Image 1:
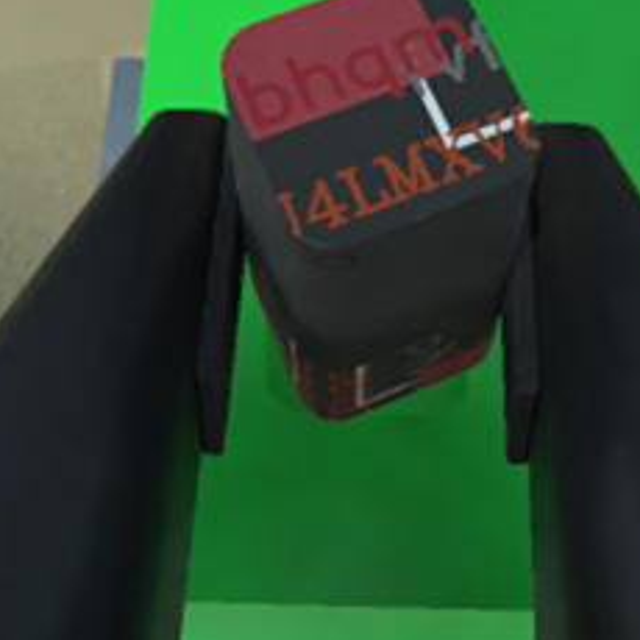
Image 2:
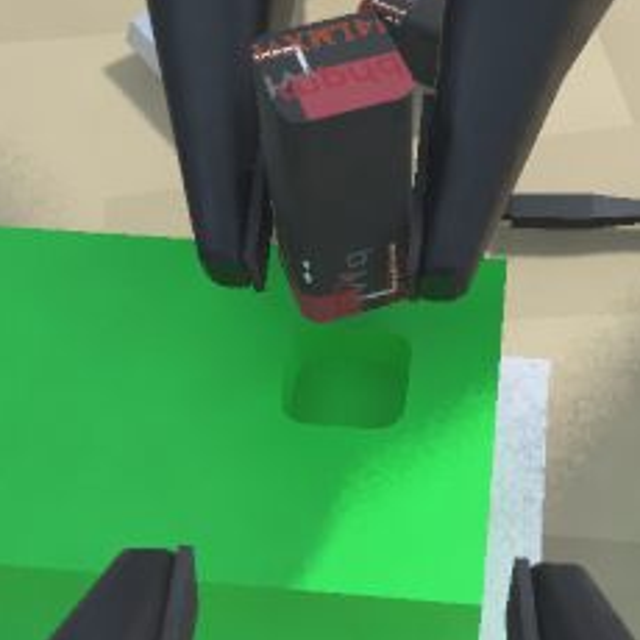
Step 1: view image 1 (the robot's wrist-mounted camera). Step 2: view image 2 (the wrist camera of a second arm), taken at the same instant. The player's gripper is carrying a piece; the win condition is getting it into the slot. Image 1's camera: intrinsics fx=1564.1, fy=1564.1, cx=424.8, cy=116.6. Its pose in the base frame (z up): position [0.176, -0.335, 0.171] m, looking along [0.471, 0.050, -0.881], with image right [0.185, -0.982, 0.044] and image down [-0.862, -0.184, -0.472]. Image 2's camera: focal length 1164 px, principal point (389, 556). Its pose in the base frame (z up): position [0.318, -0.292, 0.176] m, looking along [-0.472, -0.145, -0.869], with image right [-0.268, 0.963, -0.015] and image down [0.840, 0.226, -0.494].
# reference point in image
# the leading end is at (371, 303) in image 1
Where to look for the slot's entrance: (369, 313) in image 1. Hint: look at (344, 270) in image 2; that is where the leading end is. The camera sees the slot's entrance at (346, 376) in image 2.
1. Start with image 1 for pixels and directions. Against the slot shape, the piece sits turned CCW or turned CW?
CCW
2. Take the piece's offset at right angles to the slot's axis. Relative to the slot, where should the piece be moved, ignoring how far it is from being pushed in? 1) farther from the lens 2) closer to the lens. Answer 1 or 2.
1
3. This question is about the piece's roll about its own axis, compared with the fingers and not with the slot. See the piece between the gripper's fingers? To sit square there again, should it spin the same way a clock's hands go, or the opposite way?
It should spin the same way as a clock's hands, by 25°.
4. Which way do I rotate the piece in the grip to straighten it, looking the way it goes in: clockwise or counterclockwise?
clockwise
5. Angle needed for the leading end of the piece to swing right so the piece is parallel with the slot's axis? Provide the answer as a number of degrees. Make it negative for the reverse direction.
0
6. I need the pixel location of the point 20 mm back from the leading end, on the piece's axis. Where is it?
(375, 184)
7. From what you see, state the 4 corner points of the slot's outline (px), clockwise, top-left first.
(272, 216), (472, 223), (471, 417), (258, 410)
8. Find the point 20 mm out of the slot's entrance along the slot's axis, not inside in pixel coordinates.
(372, 213)
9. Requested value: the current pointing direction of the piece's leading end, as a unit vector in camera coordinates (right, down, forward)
[-0.04, 0.47, 0.88]
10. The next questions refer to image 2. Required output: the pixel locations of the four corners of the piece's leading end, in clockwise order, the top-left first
(273, 245), (380, 216), (419, 297), (306, 328)
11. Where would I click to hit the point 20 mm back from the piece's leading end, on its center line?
(336, 146)
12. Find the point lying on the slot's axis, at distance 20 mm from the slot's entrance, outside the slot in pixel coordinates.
(339, 274)
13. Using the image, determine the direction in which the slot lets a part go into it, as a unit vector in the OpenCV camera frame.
[0.01, 0.49, 0.87]
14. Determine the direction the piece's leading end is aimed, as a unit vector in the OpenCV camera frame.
[0.01, 0.49, 0.87]
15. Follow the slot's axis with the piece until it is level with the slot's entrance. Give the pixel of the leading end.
(350, 347)
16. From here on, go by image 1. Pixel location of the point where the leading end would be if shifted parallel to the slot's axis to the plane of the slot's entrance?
(368, 371)
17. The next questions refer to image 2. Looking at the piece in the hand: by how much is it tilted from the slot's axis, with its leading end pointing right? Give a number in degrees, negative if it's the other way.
0
